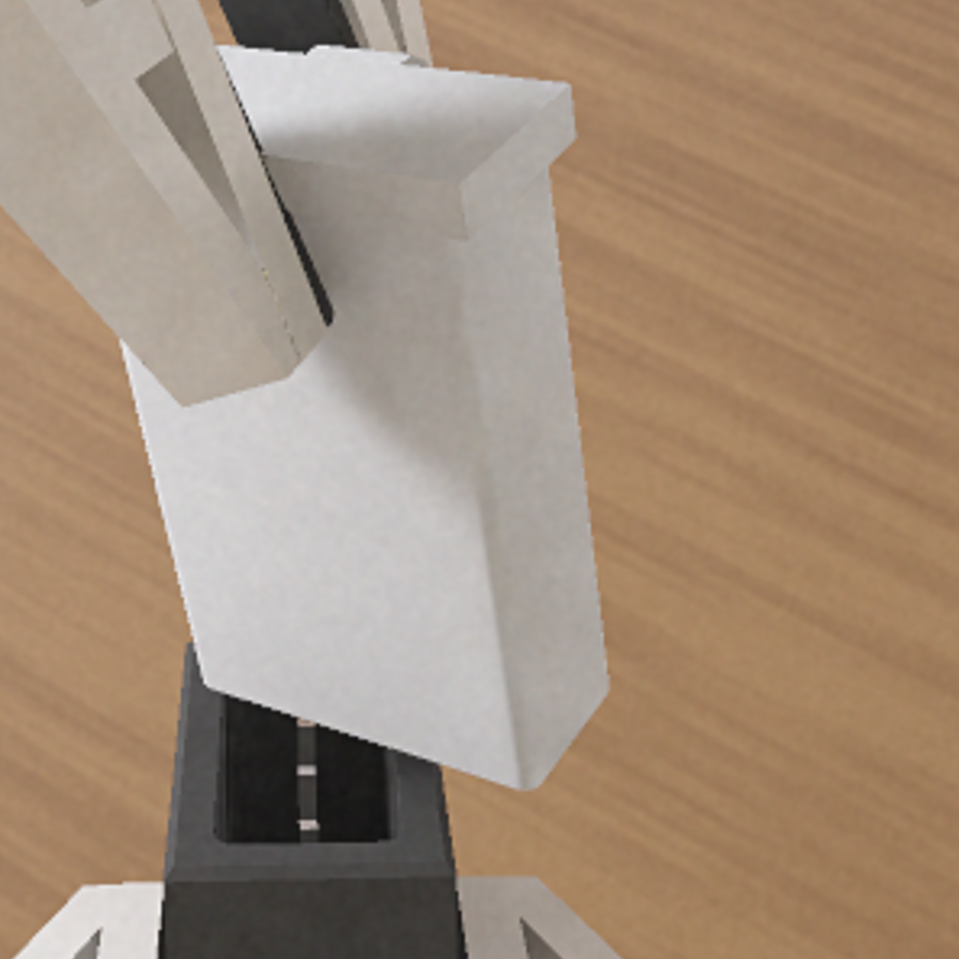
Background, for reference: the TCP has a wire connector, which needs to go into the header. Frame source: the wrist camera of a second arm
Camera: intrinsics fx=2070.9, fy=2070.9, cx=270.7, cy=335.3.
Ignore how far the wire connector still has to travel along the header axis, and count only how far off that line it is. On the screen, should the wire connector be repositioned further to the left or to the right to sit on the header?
It should be repositioned further to the left.
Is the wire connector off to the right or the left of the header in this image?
The right
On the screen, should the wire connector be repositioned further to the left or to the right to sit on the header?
It should be repositioned further to the left.
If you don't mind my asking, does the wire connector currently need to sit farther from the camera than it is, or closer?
farther
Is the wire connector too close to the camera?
Yes.
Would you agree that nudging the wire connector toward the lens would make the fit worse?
Yes
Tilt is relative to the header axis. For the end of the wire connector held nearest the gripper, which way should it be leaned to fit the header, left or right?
right
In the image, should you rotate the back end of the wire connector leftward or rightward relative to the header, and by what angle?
Rightward, 8°
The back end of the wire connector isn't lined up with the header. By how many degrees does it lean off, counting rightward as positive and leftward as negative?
-8°
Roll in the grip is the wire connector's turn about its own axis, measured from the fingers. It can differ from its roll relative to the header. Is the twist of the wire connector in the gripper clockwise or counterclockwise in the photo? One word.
clockwise
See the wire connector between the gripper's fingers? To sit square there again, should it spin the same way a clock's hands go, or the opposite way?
It should spin the opposite way to a clock's hands, by 15°.
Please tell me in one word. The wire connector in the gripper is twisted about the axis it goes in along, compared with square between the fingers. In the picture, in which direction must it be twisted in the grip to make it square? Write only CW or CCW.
CCW
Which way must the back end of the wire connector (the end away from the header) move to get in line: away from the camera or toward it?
Away from the camera
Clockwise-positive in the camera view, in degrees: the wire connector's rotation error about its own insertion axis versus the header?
-54°
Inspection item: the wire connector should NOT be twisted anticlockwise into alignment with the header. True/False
True
